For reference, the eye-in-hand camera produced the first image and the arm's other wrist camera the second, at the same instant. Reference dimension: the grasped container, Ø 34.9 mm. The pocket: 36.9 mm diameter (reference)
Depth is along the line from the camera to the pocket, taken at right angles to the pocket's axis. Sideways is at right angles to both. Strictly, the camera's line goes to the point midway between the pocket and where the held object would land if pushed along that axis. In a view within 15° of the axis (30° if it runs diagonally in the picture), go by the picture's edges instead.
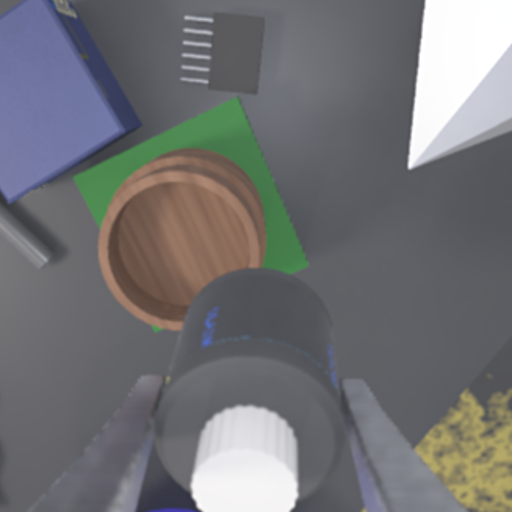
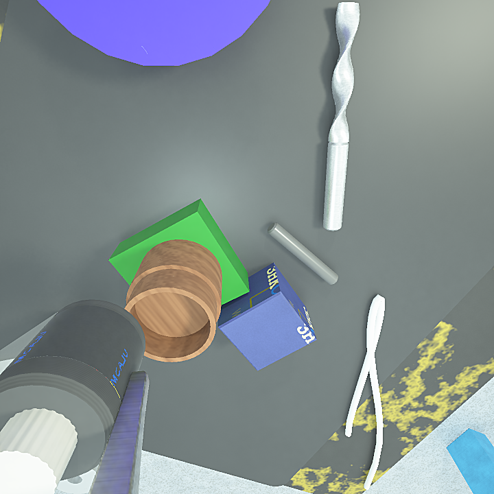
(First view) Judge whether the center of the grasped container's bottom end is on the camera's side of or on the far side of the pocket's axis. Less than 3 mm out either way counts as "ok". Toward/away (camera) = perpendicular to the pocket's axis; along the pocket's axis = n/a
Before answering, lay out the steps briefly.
The first view: leading end at (257, 333), pocket at (178, 254)
The second view: leading end at (98, 339), pocket at (169, 326)
Let g be the gap along the axis, d the offset away from the first view's camera, and s the offset to the right in the first view
s ≈ 22.7 mm
In the first view it looks 8.8 mm out along the axis: 0.25 g + 0.94 d - 0.25 s = 8.8
In the second view it looks 9.3 mm out along the axis: 0.64 g - 0.76 d + 0.13 s = 9.3
Solving: g = 21.4 mm, d = 9.7 mm
Answer: far side
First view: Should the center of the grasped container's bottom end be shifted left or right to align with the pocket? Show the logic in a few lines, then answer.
Leading end at (257, 333), pocket at (178, 254)
Gap along the axis ≈ 21.3 mm
Pushed straight in, it lands at (257, 305)
Its miss has a component of 86.7 px right
Scale that way ≈ 3.82 px/mm
Offset = 86.7 / 3.82 = 22.7 mm
Answer: left
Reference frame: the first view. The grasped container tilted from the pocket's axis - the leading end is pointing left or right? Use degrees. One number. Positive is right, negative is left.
1
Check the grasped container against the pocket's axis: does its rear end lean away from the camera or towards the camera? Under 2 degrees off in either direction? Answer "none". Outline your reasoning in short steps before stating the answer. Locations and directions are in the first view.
Leading end at (257, 333)
50 mm back along its center line: (246, 469)
If it were straight, that would be at (259, 435)
The difference has a component of 37.4 px away from the camera
At about 5.18 px/mm, that's 37.4 / 5.18 = 7.2 mm
Its rear end leans asin(7.2 / 50) = 8° that way, so its leading end points towards the camera
Answer: away
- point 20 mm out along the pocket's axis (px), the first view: (169, 274)
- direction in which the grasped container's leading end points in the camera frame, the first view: [0.06, -0.50, 0.86]
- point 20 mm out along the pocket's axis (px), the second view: (160, 359)
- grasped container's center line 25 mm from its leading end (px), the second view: (71, 385)
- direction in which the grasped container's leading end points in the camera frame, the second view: [-0.08, -0.31, 0.95]
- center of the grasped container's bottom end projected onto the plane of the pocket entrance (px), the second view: (115, 305)
